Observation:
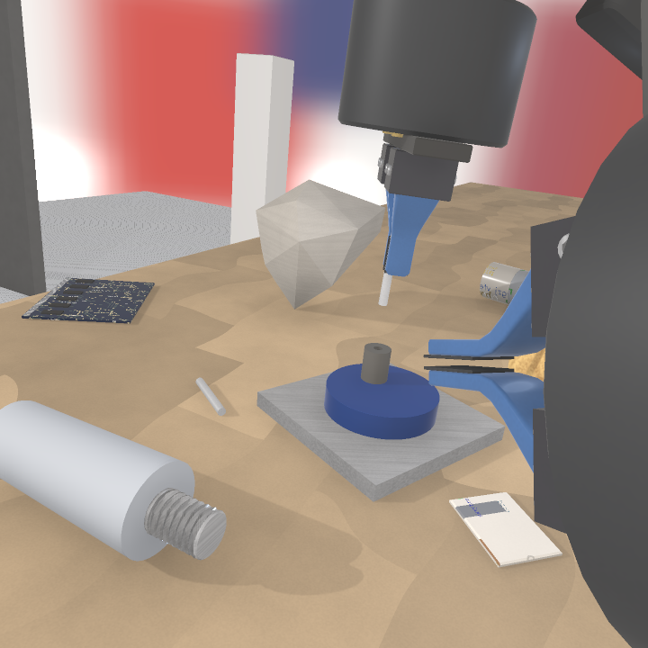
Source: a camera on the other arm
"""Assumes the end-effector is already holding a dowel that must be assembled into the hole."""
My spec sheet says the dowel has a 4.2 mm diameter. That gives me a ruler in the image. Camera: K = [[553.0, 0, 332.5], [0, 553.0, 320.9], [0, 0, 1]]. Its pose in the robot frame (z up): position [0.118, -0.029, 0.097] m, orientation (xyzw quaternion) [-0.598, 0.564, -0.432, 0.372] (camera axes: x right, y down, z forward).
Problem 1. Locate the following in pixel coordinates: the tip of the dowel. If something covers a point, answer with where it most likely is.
[382, 304]

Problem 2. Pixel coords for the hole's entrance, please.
[378, 348]

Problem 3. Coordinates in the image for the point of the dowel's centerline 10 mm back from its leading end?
[386, 284]

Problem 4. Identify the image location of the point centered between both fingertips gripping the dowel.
[395, 272]

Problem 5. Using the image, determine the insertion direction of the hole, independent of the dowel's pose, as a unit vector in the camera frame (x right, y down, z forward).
[-0.10, 0.93, 0.35]

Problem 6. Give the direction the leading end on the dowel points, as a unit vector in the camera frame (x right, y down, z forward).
[-0.13, 0.90, 0.42]

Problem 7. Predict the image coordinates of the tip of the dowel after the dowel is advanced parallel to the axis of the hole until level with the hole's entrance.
[376, 349]

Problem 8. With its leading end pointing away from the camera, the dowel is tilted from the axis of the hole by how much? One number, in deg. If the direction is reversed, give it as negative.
4

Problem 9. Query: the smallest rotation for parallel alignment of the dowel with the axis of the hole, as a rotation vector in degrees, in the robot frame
[-2, 4, 0]

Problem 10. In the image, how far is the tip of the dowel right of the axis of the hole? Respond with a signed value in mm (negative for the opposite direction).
-1

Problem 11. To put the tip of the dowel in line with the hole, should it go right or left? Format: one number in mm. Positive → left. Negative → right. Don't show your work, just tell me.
-1

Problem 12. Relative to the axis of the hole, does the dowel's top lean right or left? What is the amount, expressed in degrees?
2 deg right

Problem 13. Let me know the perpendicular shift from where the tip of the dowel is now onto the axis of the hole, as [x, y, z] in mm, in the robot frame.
[1.8, -0.9, 0.0]

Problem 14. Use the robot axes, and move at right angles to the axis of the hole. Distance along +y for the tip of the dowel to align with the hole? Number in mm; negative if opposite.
-1
